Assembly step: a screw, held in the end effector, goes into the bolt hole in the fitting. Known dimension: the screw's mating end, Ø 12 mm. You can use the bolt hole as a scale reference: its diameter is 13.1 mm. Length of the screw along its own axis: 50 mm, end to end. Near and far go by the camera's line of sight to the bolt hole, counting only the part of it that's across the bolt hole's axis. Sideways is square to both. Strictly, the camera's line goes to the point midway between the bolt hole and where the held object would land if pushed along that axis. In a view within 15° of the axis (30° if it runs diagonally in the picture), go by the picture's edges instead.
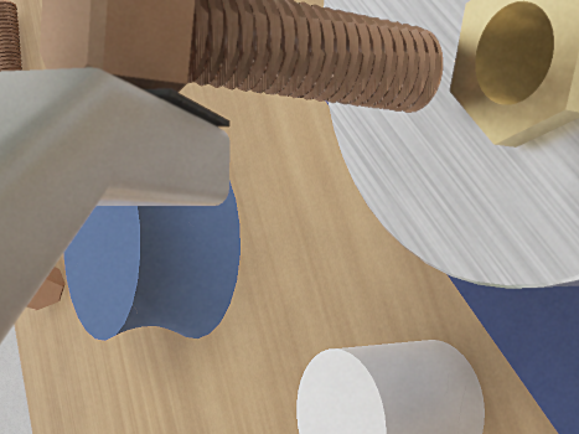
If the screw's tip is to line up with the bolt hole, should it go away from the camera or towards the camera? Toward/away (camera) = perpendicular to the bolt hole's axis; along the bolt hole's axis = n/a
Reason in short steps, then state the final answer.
Tip at [417, 70], bolt hole at [512, 53]
Gap along the axis ≈ 2.8 mm
Pushed straight in, it lands at [430, 73]
Its miss has a component of 74.7 px away from the camera
Scale that way ≈ 5.23 px/mm
Offset = 74.7 / 5.23 = 14.3 mm
Final answer: Towards
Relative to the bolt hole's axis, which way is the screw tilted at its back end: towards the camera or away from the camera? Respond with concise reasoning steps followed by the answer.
If it were straight, the screw would be seen about 48° from end-on
It's seen about 50° from end-on
Its back end leans 50 - 48 = 2° away from the camera, so its tip points towards the camera
Final answer: Away
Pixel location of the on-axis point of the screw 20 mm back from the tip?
[299, 51]
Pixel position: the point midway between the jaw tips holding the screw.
[156, 37]
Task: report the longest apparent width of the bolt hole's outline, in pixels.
106
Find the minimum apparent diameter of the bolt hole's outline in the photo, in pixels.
75
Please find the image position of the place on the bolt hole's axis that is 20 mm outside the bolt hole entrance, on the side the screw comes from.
[399, 26]
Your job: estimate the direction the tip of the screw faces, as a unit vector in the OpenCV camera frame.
[0.80, -0.04, 0.60]
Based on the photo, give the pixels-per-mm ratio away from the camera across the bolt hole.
5.8
